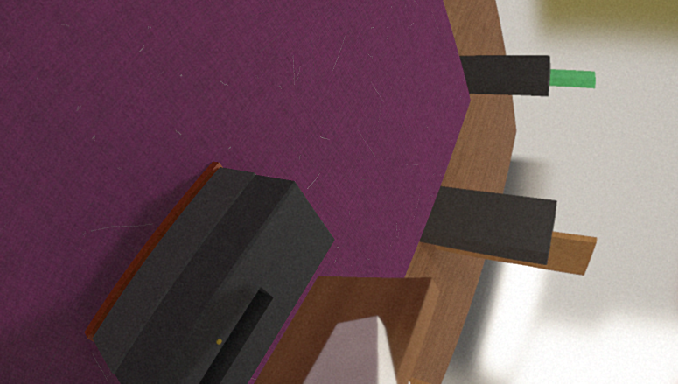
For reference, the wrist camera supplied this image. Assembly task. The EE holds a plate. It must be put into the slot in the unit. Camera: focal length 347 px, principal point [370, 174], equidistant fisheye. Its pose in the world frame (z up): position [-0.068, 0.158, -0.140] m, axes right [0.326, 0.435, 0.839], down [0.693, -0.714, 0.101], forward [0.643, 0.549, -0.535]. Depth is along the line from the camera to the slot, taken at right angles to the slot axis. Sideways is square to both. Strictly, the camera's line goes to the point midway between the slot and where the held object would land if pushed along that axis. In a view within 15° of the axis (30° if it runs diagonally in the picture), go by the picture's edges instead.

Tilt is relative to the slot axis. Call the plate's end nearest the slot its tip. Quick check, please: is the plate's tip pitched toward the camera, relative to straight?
No
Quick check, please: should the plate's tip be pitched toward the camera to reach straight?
Yes
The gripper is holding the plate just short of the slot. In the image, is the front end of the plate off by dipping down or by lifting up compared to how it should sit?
down
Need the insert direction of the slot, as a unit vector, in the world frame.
[0.00, 0.00, -1.00]
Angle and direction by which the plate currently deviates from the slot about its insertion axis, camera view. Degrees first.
9° clockwise
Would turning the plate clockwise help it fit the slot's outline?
No.
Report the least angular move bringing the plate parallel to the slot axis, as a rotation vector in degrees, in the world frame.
[10, 11, 0]
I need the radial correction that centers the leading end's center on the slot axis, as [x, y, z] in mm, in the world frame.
[6.3, -12.9, 0.0]
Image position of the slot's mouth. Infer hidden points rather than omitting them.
[231, 348]
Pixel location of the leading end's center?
[288, 341]
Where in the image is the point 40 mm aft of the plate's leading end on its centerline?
[403, 363]
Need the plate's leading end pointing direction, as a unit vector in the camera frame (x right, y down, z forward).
[-0.82, 0.15, 0.55]
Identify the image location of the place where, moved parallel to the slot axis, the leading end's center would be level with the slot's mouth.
[239, 312]
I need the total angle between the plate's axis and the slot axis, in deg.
15°
